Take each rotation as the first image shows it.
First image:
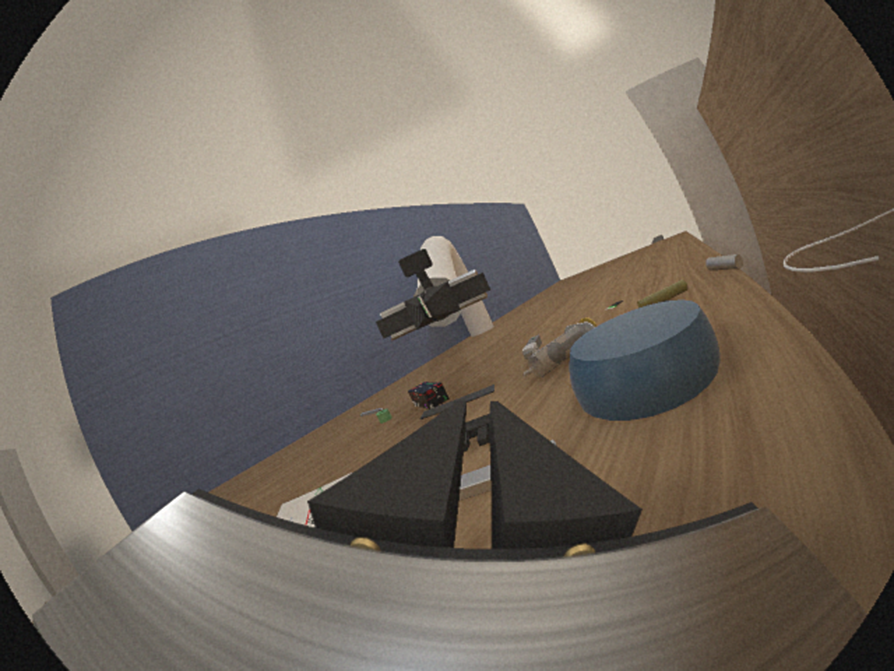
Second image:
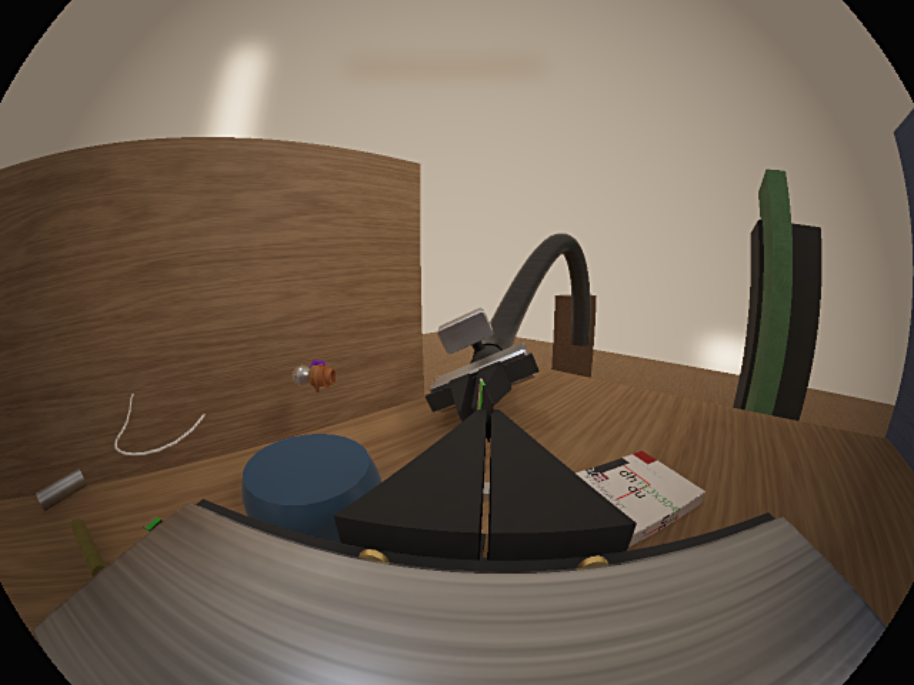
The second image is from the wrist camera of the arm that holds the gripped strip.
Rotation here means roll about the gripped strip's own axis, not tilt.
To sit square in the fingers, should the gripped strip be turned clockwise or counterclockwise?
Clockwise

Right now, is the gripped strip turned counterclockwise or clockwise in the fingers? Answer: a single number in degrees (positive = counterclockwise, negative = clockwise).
4
